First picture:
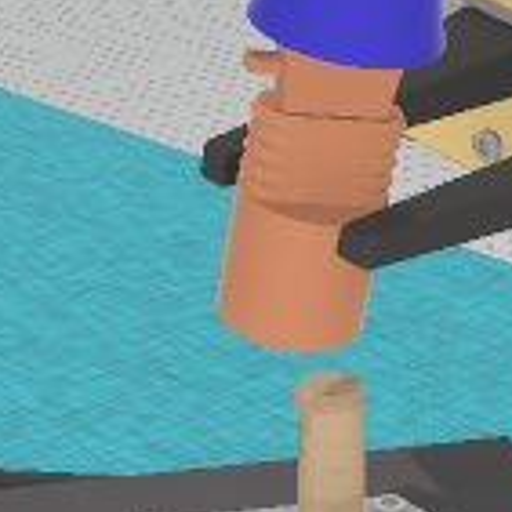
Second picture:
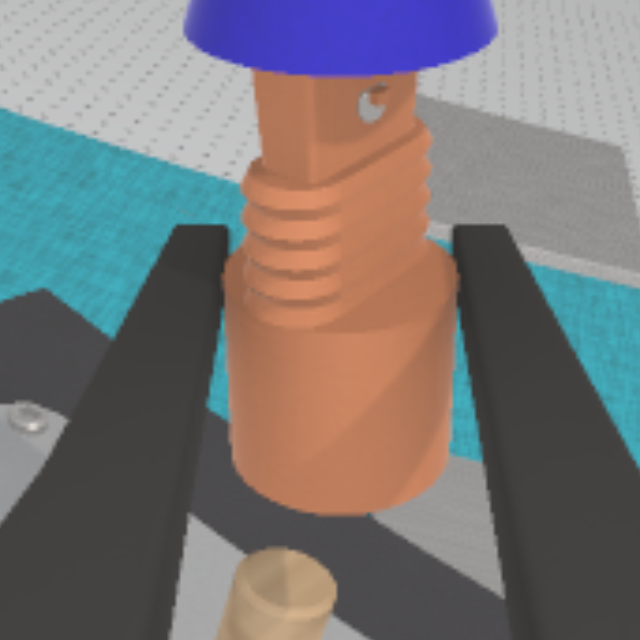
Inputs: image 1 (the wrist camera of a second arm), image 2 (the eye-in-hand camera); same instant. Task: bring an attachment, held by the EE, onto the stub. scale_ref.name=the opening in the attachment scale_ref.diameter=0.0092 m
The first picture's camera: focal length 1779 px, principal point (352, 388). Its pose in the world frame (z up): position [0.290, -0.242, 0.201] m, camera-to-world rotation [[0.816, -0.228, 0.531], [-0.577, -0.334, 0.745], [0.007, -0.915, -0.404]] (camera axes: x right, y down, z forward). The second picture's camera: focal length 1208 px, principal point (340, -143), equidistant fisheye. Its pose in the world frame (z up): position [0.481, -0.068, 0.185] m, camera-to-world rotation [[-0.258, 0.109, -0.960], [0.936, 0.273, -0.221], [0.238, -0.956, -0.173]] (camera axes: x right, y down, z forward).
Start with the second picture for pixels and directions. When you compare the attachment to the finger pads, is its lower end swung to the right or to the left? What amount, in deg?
0.0°
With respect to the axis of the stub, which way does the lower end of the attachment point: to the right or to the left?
right
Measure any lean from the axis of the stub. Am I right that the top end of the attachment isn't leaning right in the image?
Yes
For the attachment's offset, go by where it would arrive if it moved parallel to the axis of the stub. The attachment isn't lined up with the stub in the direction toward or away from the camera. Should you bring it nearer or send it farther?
Nearer
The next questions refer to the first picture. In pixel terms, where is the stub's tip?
(331, 383)
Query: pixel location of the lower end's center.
(289, 314)
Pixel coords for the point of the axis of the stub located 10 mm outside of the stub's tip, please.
(331, 308)
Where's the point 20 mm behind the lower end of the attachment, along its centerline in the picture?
(318, 166)
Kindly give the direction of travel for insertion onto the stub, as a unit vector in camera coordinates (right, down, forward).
[-0.01, 0.91, 0.40]
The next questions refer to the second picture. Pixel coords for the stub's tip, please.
(288, 577)
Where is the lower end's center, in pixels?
(340, 449)
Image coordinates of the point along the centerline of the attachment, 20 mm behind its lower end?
(340, 240)
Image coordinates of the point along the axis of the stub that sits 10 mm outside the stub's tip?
(315, 492)
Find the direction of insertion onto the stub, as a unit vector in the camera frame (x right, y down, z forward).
[-0.24, 0.96, 0.17]
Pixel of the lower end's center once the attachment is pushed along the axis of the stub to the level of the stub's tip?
(311, 537)
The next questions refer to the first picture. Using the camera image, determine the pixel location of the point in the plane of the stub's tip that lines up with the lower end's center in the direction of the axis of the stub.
(289, 393)
